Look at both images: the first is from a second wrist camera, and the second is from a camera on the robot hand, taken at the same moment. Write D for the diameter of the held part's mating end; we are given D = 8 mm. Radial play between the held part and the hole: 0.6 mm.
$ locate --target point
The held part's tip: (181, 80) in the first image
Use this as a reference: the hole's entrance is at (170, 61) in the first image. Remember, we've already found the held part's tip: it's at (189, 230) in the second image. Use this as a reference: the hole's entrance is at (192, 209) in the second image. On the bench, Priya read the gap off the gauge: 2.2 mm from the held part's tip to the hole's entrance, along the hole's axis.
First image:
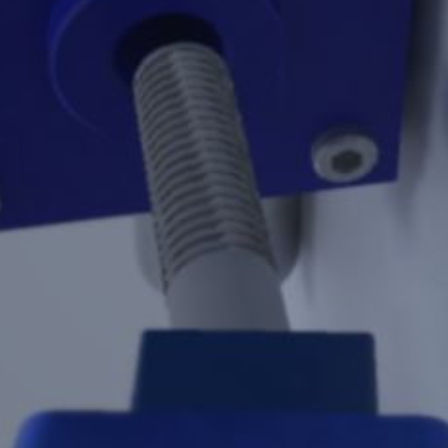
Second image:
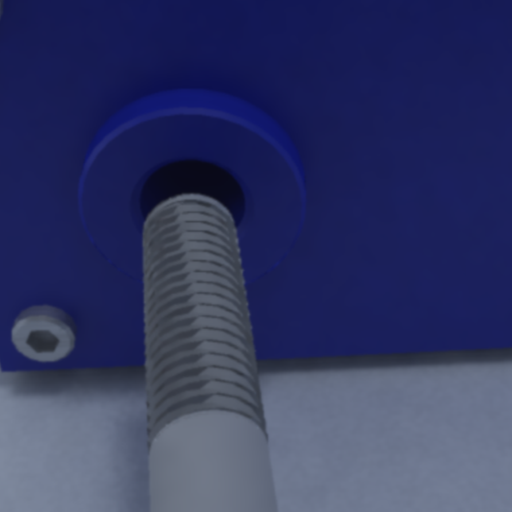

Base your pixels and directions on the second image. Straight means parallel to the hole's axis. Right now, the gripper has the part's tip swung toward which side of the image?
Left

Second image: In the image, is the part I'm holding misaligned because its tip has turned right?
No

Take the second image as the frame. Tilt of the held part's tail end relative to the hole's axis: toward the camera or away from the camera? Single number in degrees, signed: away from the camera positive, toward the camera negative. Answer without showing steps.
-1

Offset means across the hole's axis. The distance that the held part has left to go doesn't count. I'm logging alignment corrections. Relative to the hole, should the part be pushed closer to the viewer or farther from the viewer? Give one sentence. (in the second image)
It should be pushed closer to the viewer.

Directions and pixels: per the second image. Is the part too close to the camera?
No.

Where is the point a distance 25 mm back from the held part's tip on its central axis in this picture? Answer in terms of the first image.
(223, 295)

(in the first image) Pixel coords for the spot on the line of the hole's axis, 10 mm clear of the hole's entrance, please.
(185, 146)

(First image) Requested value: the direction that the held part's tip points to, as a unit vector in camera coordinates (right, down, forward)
[-0.19, -0.58, 0.79]

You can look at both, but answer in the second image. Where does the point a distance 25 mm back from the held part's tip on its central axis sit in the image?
(209, 456)

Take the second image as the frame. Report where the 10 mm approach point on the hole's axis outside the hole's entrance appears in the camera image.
(185, 283)

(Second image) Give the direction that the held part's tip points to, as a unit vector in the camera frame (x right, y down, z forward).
[-0.13, -0.57, 0.81]

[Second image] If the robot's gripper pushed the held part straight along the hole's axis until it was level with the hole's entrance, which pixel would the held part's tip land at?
(190, 215)

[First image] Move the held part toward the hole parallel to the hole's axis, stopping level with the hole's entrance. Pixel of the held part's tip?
(178, 62)
